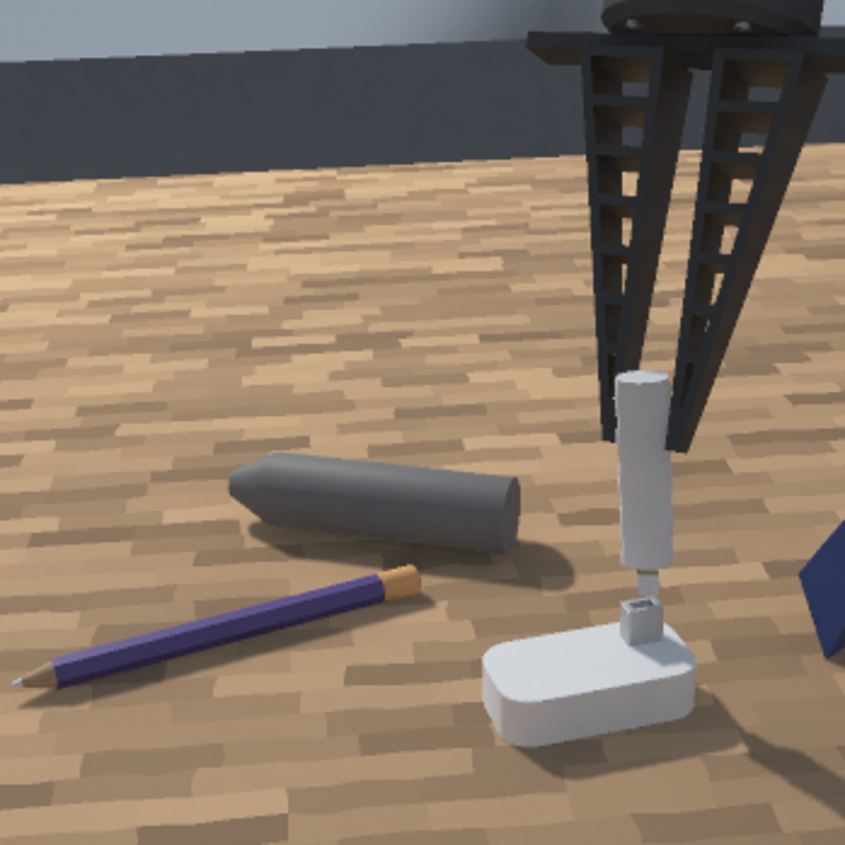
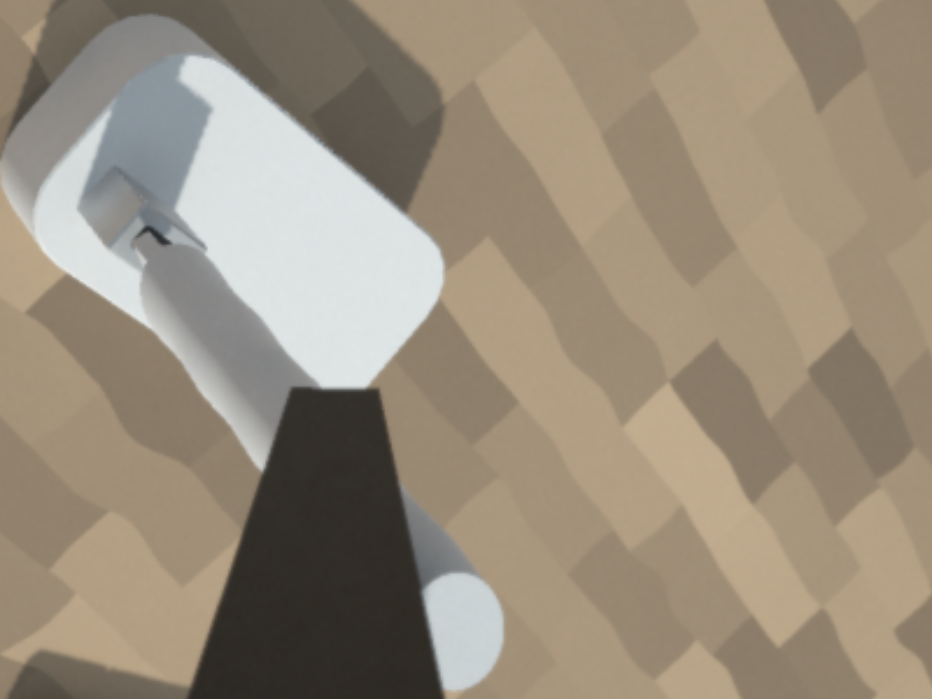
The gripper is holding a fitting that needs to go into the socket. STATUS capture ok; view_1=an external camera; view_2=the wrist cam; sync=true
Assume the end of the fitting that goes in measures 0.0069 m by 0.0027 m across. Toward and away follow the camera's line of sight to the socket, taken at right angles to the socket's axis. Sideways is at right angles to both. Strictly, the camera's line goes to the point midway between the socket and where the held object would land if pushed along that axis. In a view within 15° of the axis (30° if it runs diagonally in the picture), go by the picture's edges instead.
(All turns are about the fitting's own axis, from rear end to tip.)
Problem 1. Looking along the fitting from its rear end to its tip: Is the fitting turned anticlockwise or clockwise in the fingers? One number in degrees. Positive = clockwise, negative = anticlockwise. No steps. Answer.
-21

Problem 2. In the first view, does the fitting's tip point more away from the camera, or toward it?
away
